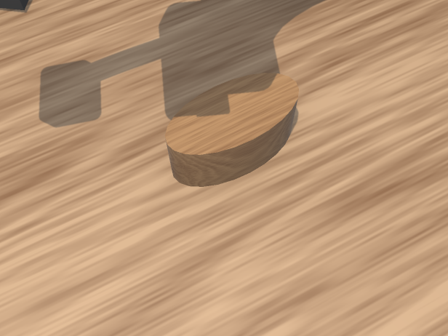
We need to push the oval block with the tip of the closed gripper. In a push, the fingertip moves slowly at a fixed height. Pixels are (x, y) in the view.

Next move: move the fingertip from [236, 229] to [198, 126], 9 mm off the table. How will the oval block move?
It slides, and turns clockwise by about 50° (seen from above).
